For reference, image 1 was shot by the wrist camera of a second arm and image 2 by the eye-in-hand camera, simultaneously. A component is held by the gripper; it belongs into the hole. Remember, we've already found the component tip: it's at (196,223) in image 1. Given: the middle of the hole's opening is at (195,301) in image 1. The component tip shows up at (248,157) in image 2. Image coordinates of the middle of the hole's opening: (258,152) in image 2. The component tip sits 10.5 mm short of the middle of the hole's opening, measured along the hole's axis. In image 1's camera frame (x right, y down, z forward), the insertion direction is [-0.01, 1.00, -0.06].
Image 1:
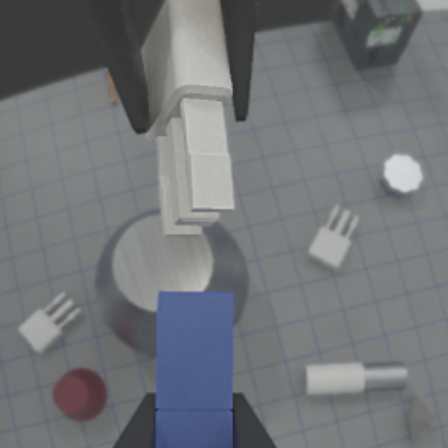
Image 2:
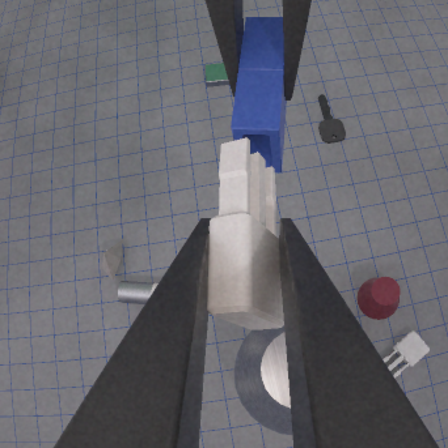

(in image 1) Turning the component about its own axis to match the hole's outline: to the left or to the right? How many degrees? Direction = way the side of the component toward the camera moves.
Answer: 20° left
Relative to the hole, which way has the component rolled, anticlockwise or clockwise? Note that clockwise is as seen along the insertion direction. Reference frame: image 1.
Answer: anticlockwise
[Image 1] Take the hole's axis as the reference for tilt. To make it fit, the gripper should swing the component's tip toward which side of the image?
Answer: Left
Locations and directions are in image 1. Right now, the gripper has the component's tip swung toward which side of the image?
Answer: Right
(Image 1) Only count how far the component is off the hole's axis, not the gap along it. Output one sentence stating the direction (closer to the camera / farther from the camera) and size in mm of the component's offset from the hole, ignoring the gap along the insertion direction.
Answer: The component is 16 mm closer to the camera.
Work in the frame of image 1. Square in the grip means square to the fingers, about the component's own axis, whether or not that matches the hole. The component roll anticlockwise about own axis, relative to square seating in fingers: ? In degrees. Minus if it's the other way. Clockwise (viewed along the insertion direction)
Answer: 25
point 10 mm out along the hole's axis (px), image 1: (196,250)
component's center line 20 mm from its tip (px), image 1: (186,115)
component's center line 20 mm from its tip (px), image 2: (249,235)
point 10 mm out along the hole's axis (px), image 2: (255,184)
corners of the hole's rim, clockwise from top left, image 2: (241,134), (269,134), (272,168), (248,167)
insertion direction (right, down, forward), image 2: [0.09, -0.90, 0.44]
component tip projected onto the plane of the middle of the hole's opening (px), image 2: (252,121)
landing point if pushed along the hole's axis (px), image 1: (196,286)
